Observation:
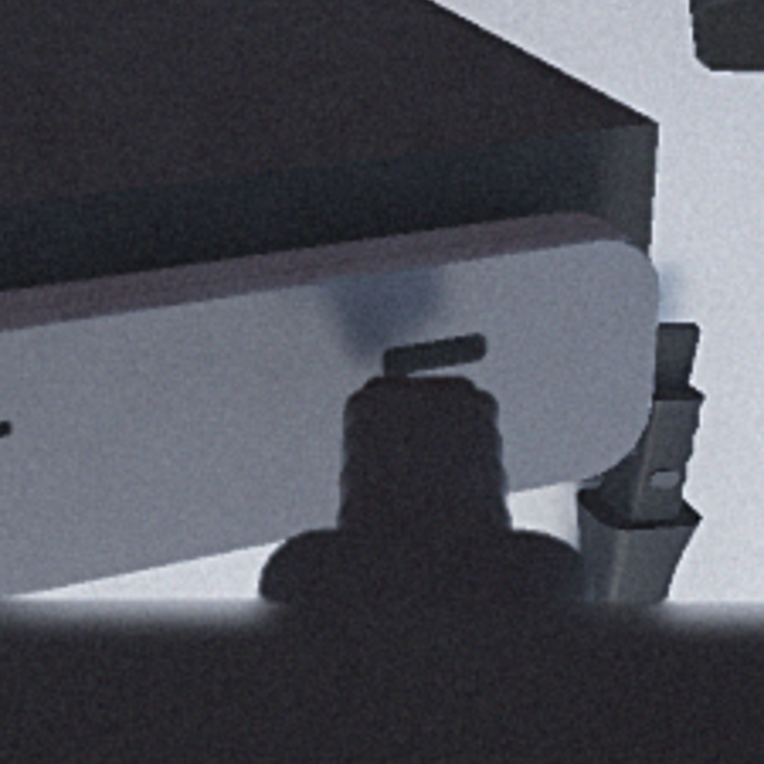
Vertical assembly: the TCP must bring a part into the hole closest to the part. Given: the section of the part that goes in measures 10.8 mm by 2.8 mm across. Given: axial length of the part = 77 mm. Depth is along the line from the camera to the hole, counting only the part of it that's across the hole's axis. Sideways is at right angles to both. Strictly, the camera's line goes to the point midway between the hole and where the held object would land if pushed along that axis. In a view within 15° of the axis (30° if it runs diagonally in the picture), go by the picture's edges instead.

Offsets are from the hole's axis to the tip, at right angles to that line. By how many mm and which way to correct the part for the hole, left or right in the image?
3.2 mm right

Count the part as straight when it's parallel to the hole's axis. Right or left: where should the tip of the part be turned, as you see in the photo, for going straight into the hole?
left

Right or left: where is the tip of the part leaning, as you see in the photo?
right
